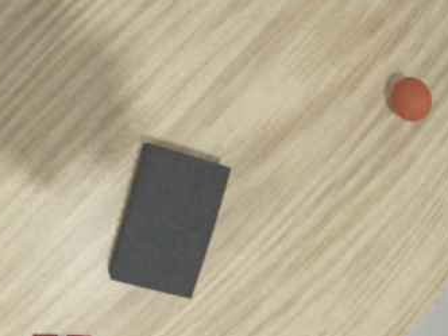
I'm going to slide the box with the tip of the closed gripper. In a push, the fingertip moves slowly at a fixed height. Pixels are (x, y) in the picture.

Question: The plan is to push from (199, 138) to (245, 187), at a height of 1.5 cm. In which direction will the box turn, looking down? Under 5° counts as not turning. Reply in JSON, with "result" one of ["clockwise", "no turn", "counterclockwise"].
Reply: {"result": "clockwise"}
